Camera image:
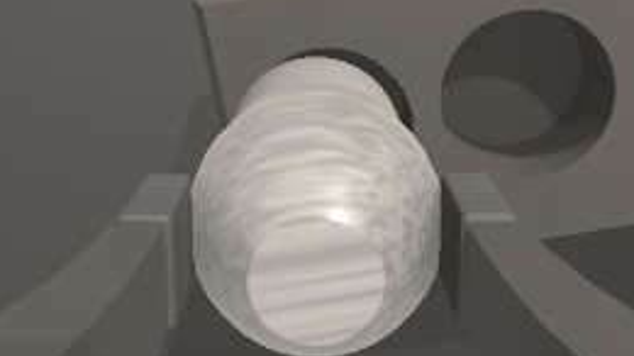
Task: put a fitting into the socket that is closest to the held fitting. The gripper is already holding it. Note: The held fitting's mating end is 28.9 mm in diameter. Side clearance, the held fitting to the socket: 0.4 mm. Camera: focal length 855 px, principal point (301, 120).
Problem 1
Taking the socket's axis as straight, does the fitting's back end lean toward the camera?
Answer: yes

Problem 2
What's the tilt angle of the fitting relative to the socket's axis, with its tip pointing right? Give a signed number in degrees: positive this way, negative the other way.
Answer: -1
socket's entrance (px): (328, 131)
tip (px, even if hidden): (315, 139)
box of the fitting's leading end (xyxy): [235, 60, 395, 214]
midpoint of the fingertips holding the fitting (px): (315, 223)
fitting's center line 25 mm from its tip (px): (315, 183)
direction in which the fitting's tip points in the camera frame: [0.01, -0.23, 0.97]
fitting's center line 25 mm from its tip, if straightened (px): (312, 189)
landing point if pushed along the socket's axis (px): (315, 134)
